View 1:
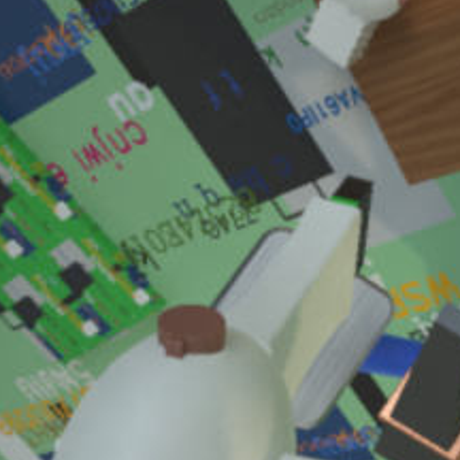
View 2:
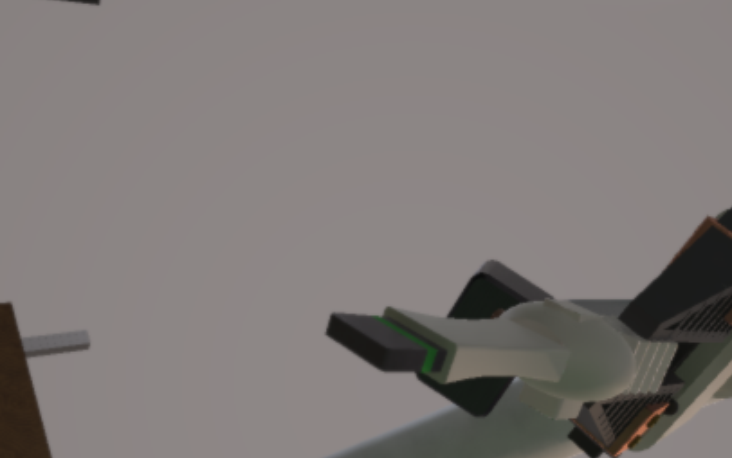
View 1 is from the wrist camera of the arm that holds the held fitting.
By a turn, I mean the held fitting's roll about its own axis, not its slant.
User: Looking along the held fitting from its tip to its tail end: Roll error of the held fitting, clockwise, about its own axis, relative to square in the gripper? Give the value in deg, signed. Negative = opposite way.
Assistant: -17

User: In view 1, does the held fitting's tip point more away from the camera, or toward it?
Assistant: away

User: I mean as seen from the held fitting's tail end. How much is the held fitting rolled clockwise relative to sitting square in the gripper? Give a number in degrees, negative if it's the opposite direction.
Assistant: 17

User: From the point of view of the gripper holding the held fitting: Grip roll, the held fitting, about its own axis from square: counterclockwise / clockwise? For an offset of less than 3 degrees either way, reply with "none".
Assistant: clockwise
